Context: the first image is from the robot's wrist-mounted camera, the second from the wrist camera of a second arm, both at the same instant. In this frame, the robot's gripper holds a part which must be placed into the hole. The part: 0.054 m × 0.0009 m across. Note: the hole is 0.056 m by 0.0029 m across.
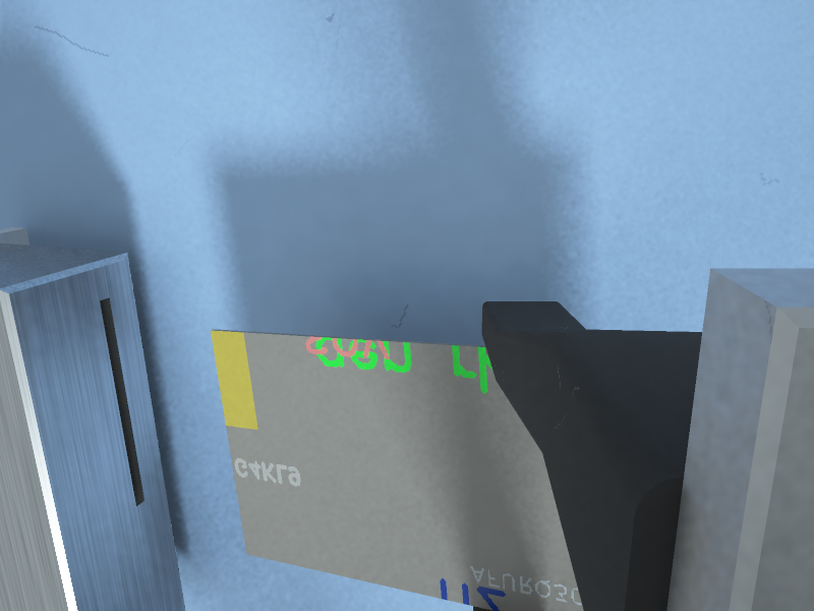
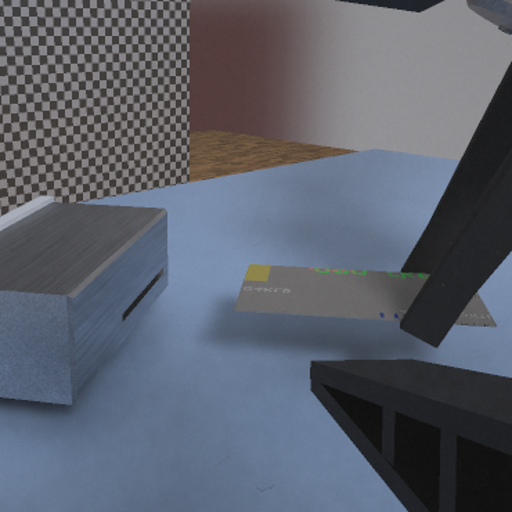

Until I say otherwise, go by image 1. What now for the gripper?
Tilt the part's rear end 2.7 degrees toward the bottom of the picture, pivoting on its leading end. Shift the part 4 mm toward the top of the picture and 5 mm further from the camera. Then push it straight in.
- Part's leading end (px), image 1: (230, 446)
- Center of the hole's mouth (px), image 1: (123, 406)
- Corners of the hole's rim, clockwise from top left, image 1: (99, 300), (109, 297), (144, 500), (136, 506)
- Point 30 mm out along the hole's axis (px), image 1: (218, 424)
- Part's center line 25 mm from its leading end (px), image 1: (326, 460)
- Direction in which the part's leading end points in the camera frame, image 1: [-0.90, -0.03, 0.43]
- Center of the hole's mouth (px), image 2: (144, 292)
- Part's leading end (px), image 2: (242, 285)
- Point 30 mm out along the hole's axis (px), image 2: (220, 298)
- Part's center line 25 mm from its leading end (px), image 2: (309, 289)
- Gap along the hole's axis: 38 mm
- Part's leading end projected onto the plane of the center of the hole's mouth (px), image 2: (143, 278)
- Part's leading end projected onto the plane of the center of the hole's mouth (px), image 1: (104, 419)
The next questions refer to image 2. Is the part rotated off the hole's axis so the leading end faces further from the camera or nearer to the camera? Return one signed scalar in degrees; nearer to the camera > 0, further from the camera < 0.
+3.0
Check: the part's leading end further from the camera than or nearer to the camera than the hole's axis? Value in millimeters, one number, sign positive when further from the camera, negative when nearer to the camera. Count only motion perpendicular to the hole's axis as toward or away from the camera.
-3
